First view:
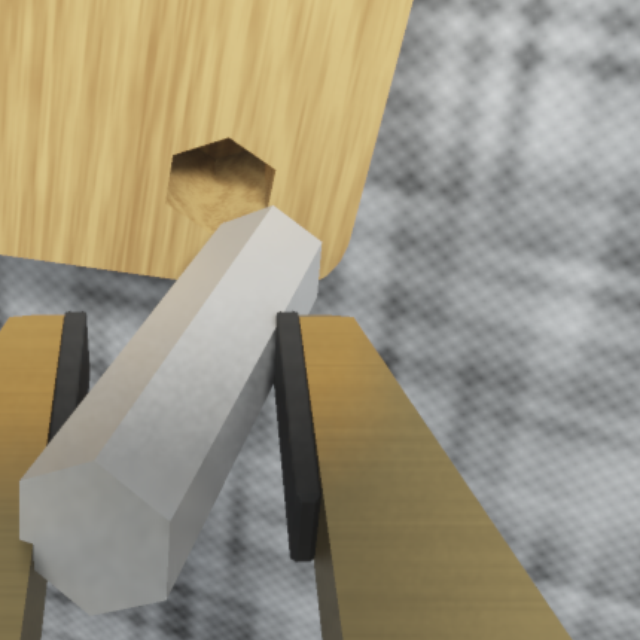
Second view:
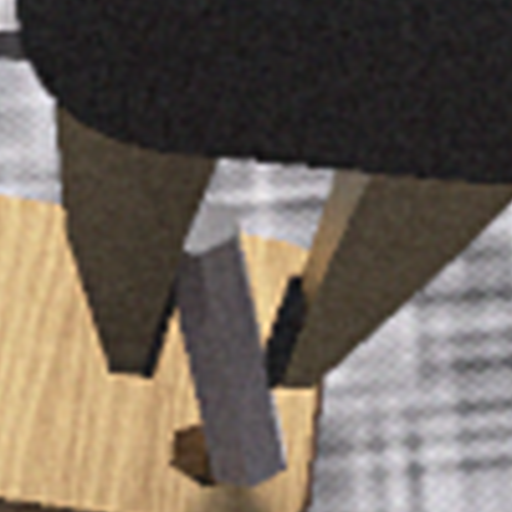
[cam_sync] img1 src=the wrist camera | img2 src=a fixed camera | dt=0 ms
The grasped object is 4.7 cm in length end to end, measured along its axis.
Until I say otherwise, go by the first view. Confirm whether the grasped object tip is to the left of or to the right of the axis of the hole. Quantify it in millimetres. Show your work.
Tip at (268, 260), hole at (219, 186)
Gap along the axis ≈ 6.1 mm
Pushed straight in, it lands at (268, 226)
Its miss has a component of 49.1 px to the right
Scale that way ≈ 9.0 px/mm
Offset = 49.1 / 9.0 = 5.5 mm
Answer: right, 5.5 mm

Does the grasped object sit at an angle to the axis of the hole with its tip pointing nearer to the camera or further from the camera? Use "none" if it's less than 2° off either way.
further

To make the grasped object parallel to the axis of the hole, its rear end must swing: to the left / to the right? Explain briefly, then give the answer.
Tip at (268, 260)
30 mm back along its center line: (176, 406)
If it were straight, that would be at (272, 483)
The difference has a component of 96.8 px to the left
At about 11.98 px/mm, that's 96.8 / 11.98 = 8.1 mm
Its rear end leans asin(8.1 / 30) = 16° that way, so its tip points to the right
Answer: right

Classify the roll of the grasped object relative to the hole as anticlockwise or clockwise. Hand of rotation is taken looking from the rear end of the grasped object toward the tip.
anticlockwise

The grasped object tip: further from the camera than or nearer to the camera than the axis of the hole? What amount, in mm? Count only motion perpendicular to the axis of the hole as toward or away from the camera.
further, 5.2 mm

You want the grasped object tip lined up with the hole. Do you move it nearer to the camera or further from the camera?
nearer

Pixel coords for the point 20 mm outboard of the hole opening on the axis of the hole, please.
(213, 307)

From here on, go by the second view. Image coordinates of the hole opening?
(208, 453)

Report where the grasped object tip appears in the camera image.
(250, 460)

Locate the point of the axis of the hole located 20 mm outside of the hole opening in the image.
(224, 379)

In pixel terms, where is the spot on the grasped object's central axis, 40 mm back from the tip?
(206, 264)

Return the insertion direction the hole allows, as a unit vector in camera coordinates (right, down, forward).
[-0.21, 0.57, 0.79]

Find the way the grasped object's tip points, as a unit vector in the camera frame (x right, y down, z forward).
[0.09, 0.73, 0.68]

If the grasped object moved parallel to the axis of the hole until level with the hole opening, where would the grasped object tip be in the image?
(245, 482)

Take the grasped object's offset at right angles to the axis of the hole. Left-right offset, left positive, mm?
-6.5 mm

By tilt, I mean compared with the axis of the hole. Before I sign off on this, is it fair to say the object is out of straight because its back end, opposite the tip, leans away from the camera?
Yes
